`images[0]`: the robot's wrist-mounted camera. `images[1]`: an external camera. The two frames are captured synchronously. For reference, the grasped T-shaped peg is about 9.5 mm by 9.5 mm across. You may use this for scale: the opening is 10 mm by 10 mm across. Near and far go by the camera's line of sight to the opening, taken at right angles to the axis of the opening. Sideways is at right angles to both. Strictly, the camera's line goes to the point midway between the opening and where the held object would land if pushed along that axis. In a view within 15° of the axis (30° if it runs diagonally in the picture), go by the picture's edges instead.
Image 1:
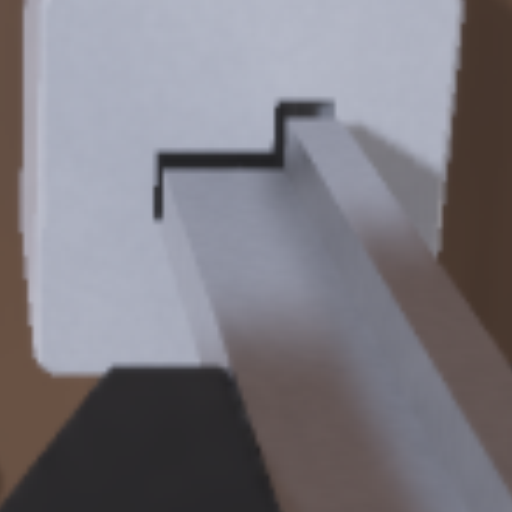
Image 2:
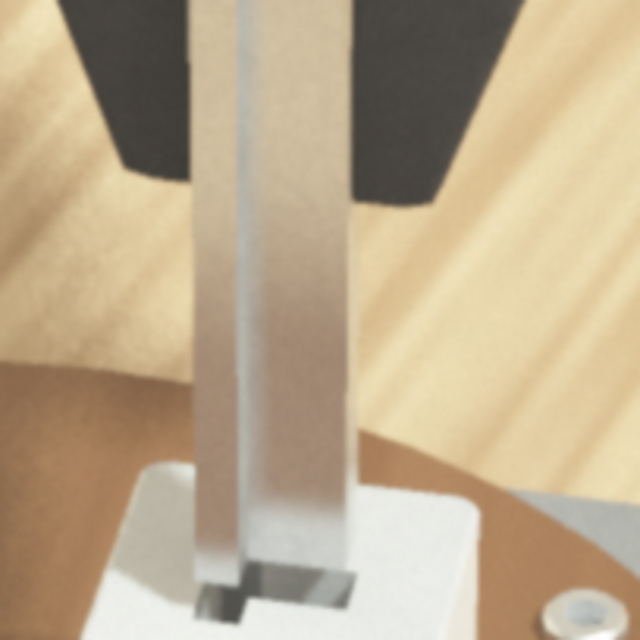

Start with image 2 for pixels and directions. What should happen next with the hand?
It's lined up and straight, so push it straight in.
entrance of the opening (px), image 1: (241, 186)
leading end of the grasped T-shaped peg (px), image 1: (247, 202)
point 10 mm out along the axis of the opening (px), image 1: (265, 238)
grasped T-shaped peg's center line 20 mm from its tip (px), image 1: (302, 323)
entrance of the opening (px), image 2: (279, 582)
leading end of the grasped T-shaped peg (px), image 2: (280, 545)
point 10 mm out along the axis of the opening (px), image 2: (279, 463)
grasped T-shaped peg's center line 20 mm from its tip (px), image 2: (280, 301)
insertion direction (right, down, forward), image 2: [-0.02, 0.83, 0.55]
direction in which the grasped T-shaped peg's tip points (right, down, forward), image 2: [-0.02, 0.83, 0.55]
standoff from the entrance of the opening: 3.1 mm
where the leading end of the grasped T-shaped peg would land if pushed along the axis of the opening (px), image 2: (280, 582)
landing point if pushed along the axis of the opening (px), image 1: (240, 187)
